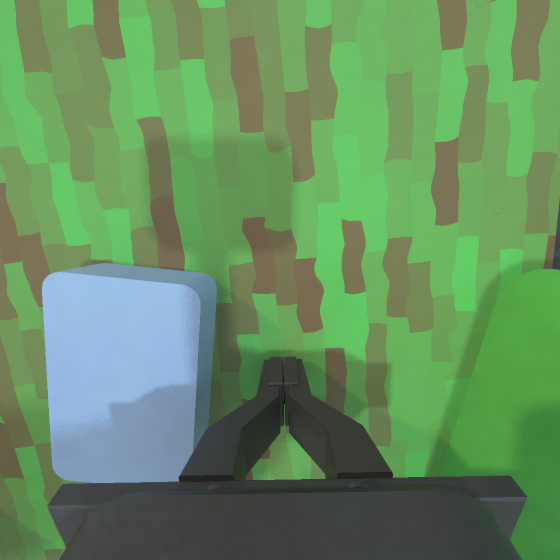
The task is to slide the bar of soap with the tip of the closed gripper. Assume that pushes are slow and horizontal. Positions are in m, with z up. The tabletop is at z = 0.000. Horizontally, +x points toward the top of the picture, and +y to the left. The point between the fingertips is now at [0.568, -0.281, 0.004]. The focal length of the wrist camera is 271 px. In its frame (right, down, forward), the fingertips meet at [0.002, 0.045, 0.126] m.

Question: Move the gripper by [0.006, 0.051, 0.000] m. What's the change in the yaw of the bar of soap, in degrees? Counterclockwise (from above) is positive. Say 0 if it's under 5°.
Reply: 0

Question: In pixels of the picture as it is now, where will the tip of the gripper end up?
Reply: [172, 364]

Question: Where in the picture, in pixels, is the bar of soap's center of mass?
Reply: [139, 372]
